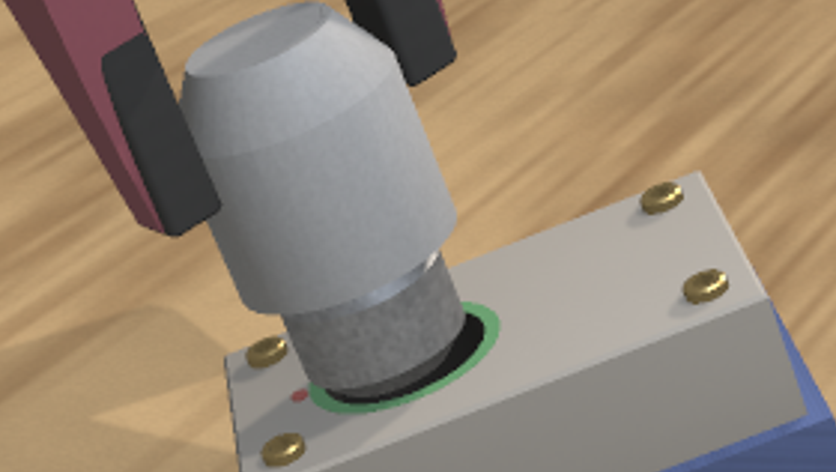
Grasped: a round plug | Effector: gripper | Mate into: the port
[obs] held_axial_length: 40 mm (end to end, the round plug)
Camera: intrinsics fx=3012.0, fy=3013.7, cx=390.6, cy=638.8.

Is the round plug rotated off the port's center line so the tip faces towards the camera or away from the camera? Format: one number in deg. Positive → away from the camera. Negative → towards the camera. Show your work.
Tip at (394, 365)
30 mm back along its center line: (292, 122)
If it were straight, that would be at (294, 124)
The difference has a component of 2.9 px away from the camera
At about 3.33 px/mm, that's 2.9 / 3.33 = 0.9 mm
Its rear end leans asin(0.9 / 30) = 2° that way, so its tip points towards the camera
Answer: -2
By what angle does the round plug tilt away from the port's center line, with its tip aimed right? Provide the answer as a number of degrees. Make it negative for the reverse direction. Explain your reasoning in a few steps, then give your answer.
Tip at (394, 365)
30 mm back along its center line: (292, 122)
If it were straight, that would be at (294, 124)
The difference has a component of 0.9 px left
At about 9.53 px/mm, that's 0.9 / 9.53 = 0.1 mm
Its rear end leans asin(0.1 / 30) = 0° that way
Answer: 0
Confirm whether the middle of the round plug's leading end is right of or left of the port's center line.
left
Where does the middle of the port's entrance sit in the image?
(403, 356)
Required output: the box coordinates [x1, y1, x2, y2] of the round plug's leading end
[338, 333, 449, 397]
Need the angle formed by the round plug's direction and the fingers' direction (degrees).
3°
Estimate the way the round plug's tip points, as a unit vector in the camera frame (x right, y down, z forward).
[0.36, 0.81, 0.47]
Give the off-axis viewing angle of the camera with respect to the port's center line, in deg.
65°
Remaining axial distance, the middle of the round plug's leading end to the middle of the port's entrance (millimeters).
0.3 mm
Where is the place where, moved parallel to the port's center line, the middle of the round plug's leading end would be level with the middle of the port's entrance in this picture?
(395, 367)
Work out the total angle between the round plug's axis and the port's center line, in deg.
2°
